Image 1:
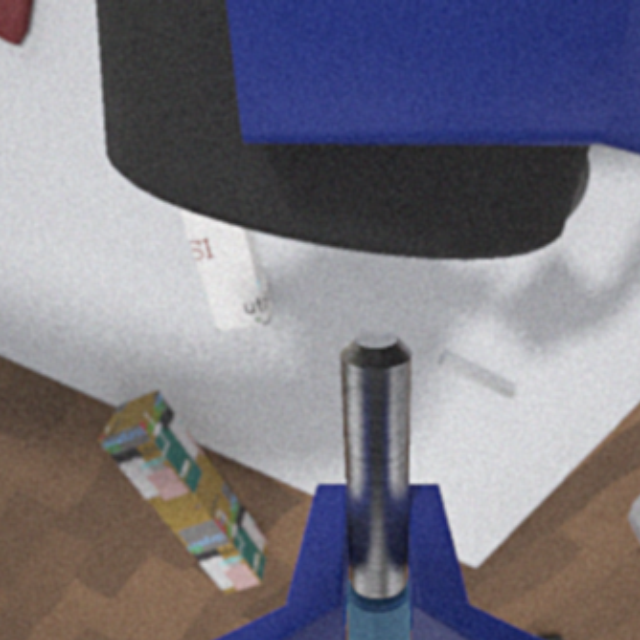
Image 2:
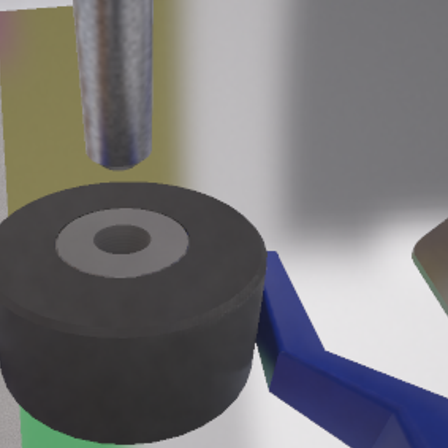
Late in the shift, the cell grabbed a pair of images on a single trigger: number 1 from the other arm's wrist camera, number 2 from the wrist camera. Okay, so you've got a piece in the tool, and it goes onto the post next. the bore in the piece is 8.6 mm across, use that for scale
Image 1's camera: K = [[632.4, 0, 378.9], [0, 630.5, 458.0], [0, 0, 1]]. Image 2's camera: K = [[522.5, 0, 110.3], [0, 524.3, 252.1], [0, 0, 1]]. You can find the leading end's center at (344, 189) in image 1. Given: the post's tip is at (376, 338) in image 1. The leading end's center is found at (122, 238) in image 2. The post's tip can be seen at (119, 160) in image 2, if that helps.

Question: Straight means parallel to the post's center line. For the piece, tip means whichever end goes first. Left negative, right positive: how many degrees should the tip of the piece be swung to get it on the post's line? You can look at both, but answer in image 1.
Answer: 10°
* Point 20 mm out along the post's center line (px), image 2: (123, 274)
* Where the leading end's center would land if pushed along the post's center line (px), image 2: (118, 148)
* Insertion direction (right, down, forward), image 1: [0.01, 0.82, 0.57]
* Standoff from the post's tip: 15 mm
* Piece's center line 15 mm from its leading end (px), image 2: (124, 317)

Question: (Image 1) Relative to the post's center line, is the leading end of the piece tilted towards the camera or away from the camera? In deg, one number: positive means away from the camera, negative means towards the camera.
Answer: 0

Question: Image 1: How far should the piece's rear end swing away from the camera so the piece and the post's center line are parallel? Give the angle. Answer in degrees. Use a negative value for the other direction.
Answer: 0
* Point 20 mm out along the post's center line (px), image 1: (373, 135)
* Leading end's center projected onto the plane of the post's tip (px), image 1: (349, 338)

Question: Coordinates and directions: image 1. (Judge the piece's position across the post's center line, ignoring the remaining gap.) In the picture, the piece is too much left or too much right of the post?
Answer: Too much left

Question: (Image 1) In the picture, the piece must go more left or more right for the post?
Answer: More right
